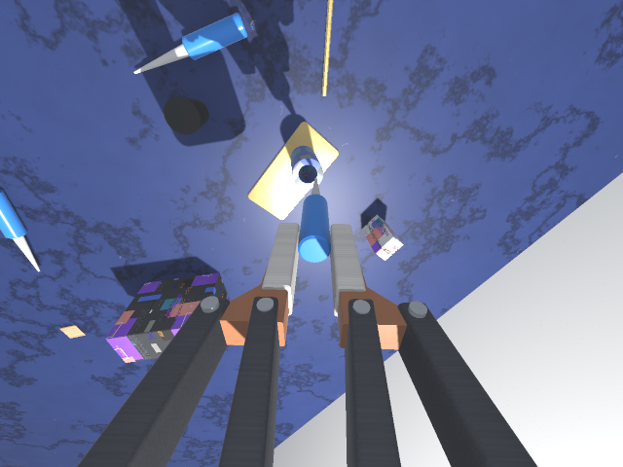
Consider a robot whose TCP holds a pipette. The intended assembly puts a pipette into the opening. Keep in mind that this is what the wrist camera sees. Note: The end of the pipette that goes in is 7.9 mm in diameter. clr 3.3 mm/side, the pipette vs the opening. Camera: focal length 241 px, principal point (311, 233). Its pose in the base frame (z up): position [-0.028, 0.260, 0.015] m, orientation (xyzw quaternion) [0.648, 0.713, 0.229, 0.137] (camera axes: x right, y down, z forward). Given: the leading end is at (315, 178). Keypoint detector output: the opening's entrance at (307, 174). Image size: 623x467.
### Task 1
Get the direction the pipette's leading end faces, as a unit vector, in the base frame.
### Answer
[-0.05, 0.12, -0.99]

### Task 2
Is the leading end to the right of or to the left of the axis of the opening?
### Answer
right

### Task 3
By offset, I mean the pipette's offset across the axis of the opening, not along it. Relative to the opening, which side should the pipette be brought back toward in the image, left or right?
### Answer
Left

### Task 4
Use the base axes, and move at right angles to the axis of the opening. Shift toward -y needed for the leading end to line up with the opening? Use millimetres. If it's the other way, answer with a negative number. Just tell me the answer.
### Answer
+4.7

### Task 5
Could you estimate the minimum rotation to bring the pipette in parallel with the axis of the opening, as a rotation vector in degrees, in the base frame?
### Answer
[-7, -3, 0]
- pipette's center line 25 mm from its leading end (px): (315, 192)
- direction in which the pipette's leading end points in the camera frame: [0.02, -0.53, 0.85]
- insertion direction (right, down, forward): [-0.10, -0.50, 0.86]

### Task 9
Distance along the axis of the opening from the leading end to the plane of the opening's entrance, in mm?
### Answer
Can't tell exactly from this far: about 7 to 27 mm. A closer look would help.
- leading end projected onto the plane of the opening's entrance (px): (314, 173)
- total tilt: 7 degrees
